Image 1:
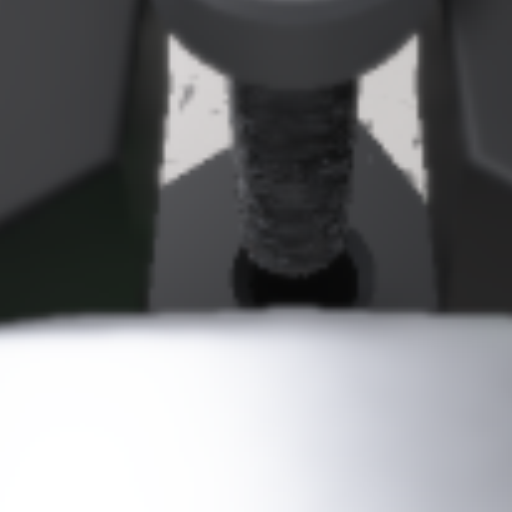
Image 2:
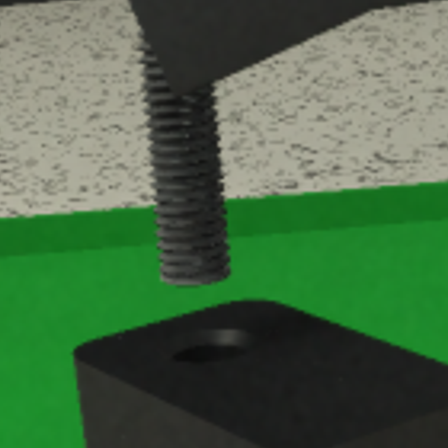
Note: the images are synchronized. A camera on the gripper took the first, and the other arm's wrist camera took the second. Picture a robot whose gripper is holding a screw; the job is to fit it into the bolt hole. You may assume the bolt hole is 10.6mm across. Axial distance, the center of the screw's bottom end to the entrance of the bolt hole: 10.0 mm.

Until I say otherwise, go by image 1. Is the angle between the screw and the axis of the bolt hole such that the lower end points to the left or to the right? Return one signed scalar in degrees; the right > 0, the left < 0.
-2

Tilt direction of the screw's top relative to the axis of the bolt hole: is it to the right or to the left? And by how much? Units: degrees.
right, 2°

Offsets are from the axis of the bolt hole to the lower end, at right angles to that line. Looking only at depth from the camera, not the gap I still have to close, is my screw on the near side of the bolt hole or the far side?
It's on the far side.

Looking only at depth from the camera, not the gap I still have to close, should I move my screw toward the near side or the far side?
Toward the near side.
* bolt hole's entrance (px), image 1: (303, 276)
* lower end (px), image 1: (293, 228)
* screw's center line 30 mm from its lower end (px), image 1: (293, 64)
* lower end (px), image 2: (196, 277)
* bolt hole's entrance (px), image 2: (208, 345)
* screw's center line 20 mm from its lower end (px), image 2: (182, 126)
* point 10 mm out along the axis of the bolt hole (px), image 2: (201, 275)
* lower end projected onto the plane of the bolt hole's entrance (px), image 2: (203, 347)
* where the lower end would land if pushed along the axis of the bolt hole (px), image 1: (296, 269)
